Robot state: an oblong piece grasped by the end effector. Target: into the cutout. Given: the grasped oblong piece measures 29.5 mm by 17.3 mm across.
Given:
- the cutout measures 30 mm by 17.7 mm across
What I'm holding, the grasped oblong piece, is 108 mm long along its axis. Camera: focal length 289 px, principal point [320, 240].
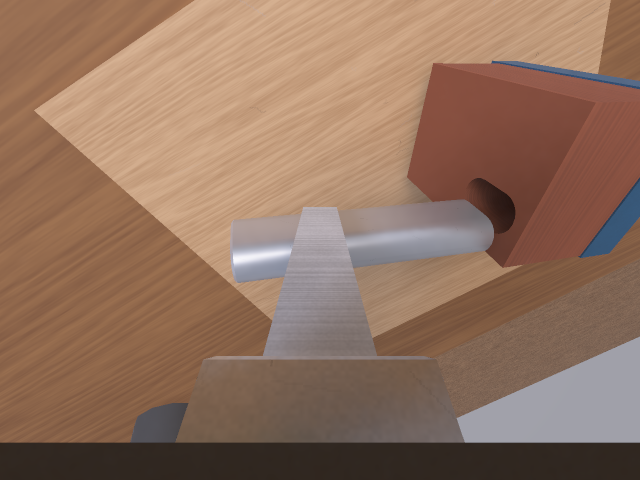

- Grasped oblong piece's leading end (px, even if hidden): [472, 224]
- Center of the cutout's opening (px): [487, 205]
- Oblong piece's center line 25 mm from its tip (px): [423, 229]
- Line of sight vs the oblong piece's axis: 51 degrees
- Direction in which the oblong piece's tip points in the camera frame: [0.98, -0.11, 0.19]
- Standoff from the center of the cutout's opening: 0 mm
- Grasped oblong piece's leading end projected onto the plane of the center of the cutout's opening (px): [472, 224]
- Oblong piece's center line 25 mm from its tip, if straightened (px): [423, 230]

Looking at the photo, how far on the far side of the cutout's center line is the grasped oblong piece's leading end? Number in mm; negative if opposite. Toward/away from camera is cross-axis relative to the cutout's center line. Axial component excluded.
10

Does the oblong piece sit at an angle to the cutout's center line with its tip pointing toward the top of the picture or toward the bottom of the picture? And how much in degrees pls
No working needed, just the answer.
0 degrees

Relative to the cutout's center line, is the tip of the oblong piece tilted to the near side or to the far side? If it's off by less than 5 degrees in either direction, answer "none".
none
